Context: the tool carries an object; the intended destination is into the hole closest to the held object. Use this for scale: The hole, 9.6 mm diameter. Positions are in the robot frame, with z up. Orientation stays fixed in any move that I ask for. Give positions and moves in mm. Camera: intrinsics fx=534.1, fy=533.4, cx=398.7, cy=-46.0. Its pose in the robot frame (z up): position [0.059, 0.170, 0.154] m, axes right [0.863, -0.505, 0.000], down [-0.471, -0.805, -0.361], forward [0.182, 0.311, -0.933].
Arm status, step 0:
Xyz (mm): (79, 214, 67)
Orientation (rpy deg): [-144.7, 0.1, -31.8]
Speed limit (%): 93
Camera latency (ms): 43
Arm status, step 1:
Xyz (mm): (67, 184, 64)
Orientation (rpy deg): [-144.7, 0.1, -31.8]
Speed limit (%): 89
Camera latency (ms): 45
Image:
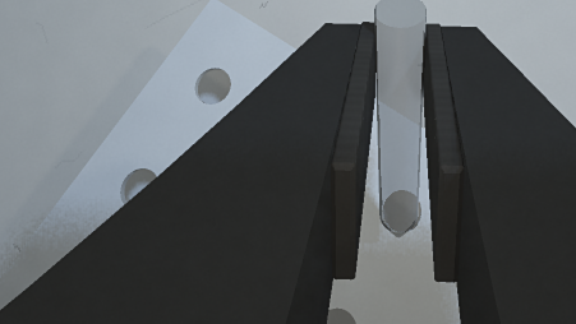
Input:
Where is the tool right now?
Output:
(67, 184, 64)
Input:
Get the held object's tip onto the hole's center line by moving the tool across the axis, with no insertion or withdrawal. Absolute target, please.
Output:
(69, 186, 64)
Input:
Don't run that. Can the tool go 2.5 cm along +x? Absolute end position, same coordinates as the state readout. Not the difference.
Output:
(92, 184, 64)
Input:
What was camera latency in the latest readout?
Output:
45 ms
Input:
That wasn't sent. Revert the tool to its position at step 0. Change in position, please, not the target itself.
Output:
(12, 30, 3)
